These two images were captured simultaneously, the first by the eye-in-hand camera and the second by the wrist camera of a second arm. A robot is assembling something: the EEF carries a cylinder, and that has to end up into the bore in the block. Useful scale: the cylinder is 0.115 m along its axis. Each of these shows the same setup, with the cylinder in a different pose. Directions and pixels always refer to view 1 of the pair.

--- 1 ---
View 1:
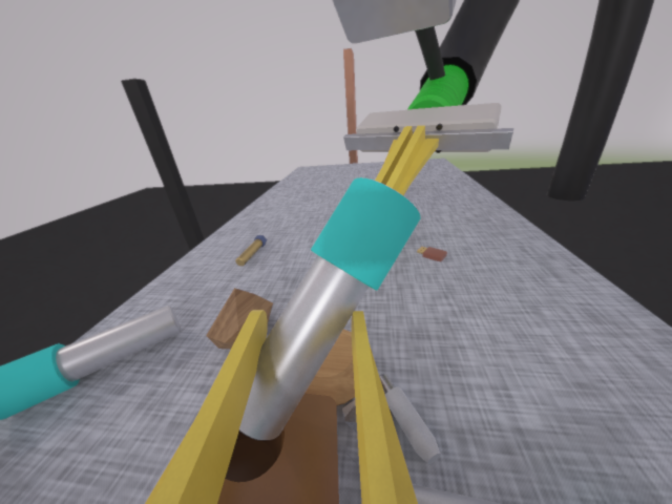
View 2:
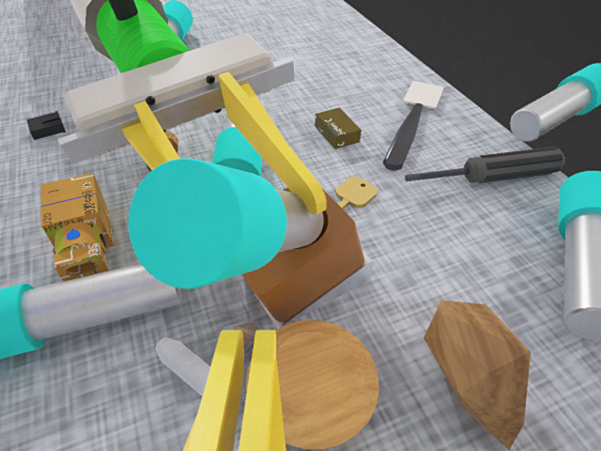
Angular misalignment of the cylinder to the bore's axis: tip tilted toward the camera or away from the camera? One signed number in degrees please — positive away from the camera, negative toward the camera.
-25
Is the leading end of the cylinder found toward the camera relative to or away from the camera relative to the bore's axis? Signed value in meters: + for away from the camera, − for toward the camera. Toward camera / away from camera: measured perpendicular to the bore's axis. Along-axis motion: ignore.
0.0043
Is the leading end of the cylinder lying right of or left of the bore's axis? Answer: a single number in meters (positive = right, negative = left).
0.0015
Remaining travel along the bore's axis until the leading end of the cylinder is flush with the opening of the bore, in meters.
0.0093 m

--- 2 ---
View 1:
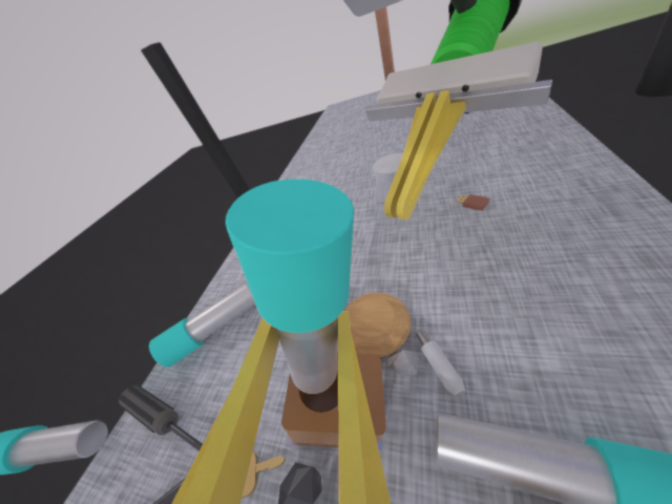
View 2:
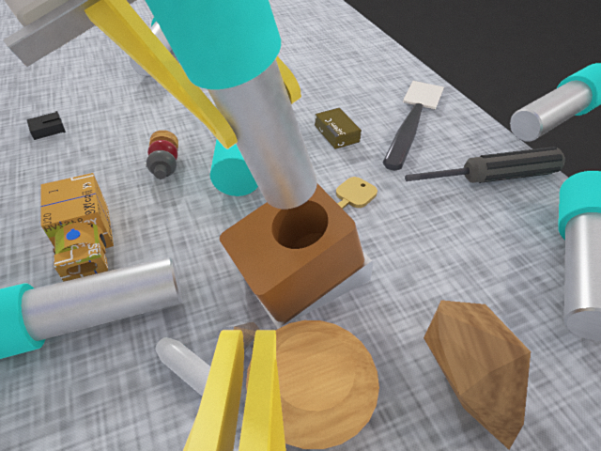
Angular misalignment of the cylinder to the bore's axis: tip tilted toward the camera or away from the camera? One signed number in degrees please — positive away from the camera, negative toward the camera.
0
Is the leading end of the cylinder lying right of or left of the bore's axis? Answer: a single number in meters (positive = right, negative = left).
-0.0035
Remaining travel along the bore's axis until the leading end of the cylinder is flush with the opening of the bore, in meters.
0.0285 m

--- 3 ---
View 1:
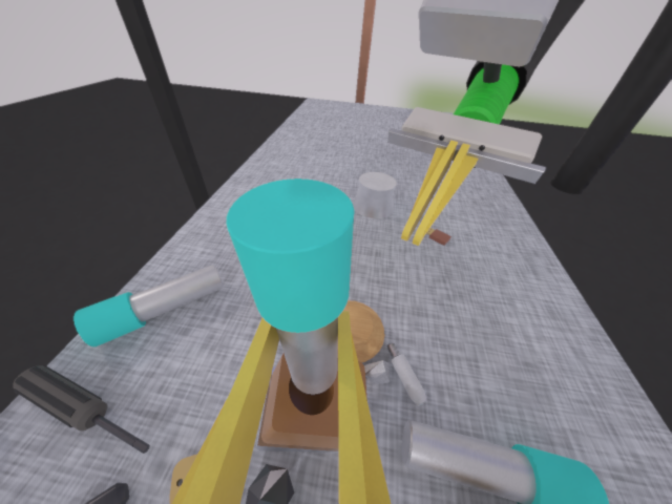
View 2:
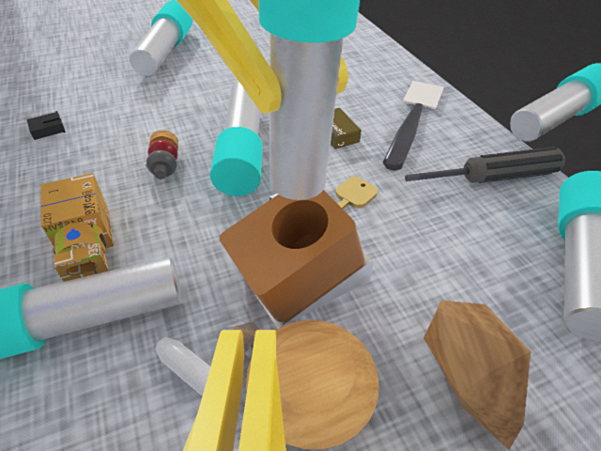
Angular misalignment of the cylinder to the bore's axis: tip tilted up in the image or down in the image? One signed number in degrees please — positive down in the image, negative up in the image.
0
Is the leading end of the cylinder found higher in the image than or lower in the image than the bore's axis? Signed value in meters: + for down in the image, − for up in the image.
-0.0005
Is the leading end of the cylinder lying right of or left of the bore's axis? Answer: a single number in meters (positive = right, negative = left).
-0.0074
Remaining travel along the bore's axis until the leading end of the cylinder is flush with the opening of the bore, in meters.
0.0296 m

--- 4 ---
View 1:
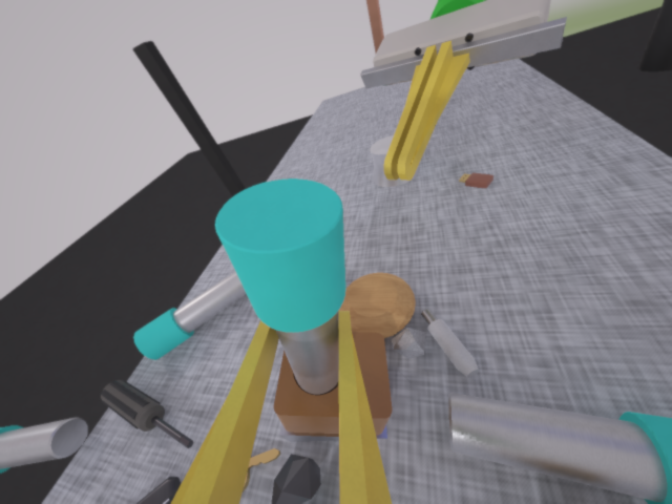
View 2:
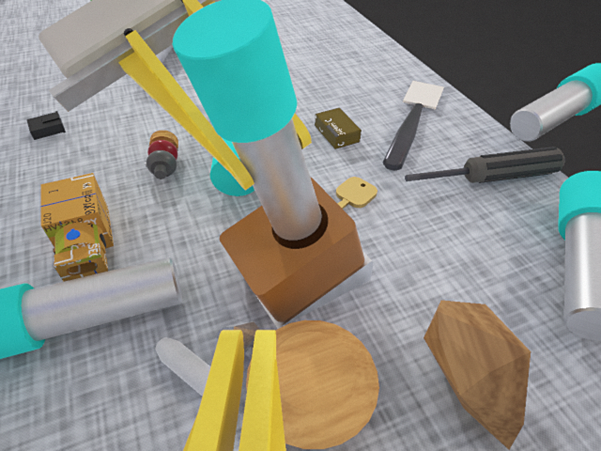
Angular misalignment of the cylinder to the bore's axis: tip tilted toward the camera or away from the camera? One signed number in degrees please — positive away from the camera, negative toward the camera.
0
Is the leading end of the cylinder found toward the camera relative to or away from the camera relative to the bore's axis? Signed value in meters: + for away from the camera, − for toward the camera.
-0.0022
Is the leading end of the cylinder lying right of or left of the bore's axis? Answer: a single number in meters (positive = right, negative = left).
-0.0005
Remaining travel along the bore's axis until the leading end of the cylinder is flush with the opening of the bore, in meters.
0.0008 m
